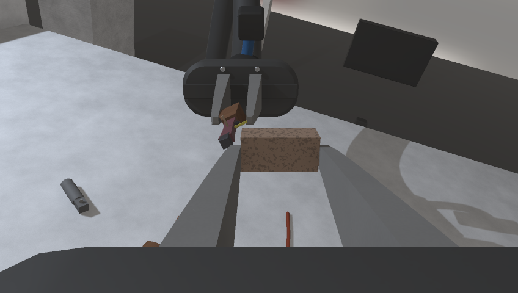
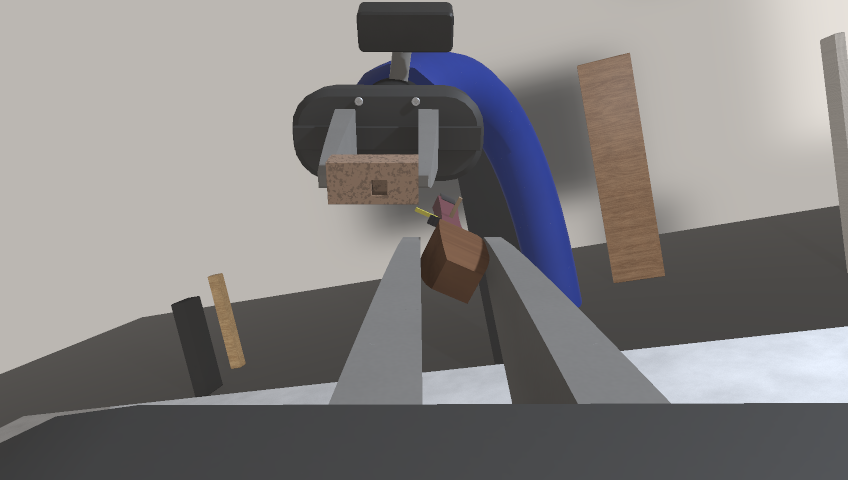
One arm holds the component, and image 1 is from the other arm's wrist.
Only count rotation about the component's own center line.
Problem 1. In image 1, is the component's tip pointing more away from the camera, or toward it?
toward
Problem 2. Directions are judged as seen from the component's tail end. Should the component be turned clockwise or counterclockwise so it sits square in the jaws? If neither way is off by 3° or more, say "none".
counterclockwise
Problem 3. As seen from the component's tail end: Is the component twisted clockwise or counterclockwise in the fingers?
clockwise
